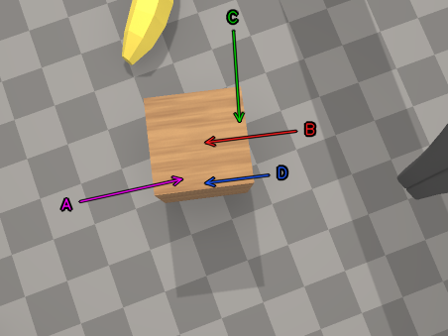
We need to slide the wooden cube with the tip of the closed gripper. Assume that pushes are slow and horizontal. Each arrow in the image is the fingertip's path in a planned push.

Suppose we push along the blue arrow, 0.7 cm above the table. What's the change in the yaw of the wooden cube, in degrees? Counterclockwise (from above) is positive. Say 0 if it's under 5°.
-19
